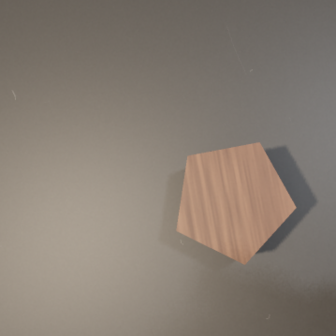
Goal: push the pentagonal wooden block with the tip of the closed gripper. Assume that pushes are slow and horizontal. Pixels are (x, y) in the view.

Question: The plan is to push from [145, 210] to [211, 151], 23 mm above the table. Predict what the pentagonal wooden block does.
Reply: It slides, and turns clockwise by about 30° (seen from above).
